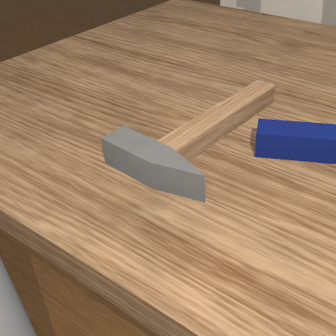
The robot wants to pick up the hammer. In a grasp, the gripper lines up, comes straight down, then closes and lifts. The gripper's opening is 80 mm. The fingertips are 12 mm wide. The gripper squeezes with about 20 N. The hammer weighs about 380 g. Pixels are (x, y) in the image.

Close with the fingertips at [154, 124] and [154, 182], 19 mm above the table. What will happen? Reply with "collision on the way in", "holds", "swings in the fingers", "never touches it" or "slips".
holds
